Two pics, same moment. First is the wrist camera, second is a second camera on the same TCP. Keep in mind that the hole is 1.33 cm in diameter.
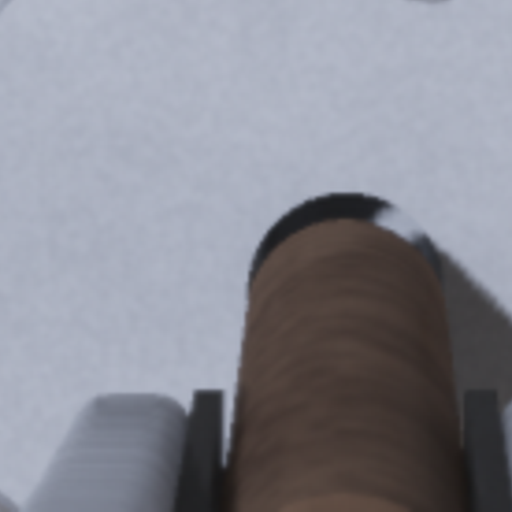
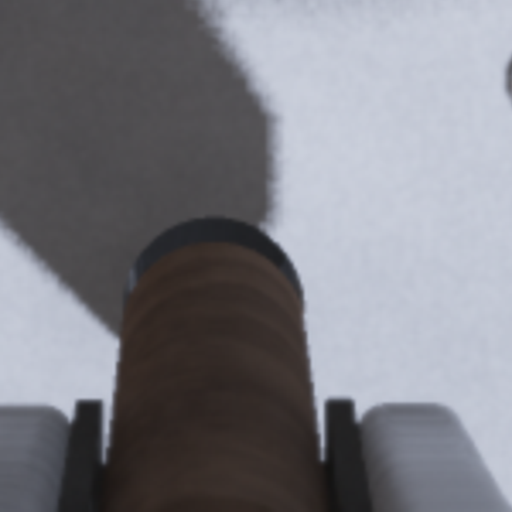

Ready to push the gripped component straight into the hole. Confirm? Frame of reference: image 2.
Yes. It's lined up and straight, so push it straight in.
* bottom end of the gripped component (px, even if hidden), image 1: x=346, y=315
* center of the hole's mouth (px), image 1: x=346, y=291
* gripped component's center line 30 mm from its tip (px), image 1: x=345, y=492
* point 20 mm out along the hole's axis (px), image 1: x=346, y=394
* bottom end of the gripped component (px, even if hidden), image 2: x=213, y=330
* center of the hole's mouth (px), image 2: x=213, y=308
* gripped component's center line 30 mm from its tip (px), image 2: x=214, y=494
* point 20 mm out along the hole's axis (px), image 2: x=213, y=403
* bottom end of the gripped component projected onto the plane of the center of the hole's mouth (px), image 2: x=213, y=308
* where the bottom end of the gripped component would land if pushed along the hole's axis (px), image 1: x=346, y=291
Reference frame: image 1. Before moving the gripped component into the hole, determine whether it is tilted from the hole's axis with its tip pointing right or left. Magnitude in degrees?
right, 0.2°
